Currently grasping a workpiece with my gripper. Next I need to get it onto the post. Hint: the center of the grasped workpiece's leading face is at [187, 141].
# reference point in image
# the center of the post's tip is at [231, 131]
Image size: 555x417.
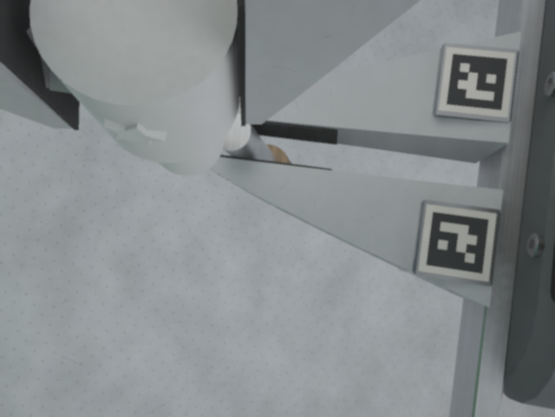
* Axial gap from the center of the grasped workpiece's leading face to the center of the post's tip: 0.0109 m
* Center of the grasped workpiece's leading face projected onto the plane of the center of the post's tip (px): [203, 152]

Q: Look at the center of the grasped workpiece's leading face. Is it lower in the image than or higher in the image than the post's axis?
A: Lower

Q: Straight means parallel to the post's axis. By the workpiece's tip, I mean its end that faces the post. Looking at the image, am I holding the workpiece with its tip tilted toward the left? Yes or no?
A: Yes

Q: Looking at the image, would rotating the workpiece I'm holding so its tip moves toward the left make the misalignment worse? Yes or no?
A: Yes

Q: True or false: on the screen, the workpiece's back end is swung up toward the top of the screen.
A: True

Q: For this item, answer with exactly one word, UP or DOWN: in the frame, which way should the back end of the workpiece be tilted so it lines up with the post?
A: DOWN
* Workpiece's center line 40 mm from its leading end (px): [149, 45]
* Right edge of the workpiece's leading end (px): [223, 142]

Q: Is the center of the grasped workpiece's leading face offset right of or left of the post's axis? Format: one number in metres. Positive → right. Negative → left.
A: -0.0069
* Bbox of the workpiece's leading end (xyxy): [151, 107, 223, 175]
